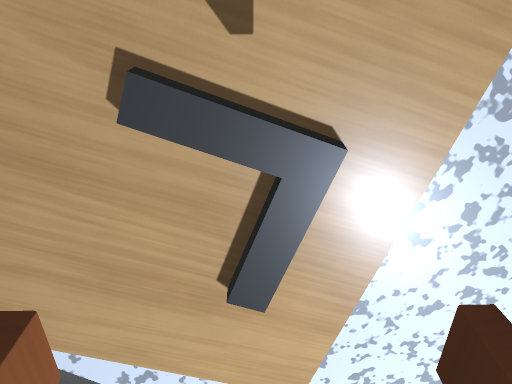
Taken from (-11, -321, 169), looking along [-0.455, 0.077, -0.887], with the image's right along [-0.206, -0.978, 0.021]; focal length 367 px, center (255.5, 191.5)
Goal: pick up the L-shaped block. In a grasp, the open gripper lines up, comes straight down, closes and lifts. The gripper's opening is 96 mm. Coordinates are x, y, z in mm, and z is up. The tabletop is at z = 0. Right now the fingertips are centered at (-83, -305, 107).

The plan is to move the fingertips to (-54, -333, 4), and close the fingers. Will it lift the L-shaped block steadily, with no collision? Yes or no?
No

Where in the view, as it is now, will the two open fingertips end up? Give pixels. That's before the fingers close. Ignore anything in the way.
(187, 99) and (400, 99)

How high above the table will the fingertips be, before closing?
4 mm

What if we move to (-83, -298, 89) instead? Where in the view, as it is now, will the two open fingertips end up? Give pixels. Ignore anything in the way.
(58, 296) and (392, 292)

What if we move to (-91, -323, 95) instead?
(142, 318) and (487, 313)

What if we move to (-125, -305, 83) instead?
(138, 368) and (409, 363)
